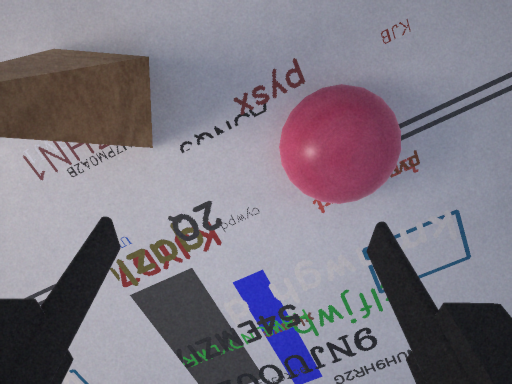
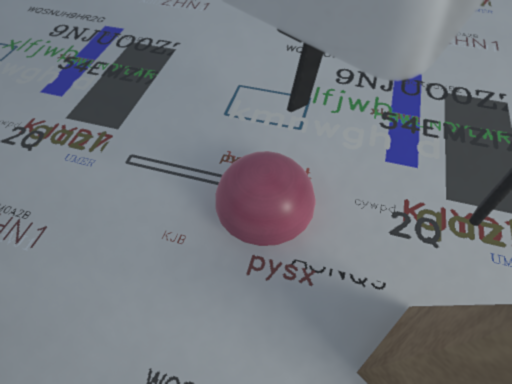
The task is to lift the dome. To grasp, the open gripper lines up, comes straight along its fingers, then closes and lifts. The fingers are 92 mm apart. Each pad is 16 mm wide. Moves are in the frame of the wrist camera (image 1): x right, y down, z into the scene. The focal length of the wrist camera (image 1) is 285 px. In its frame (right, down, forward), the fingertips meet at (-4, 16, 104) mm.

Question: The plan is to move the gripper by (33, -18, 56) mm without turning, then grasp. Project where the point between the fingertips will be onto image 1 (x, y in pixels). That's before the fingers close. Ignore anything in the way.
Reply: (309, 187)

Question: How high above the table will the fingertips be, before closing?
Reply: 9 mm

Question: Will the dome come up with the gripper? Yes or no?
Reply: No
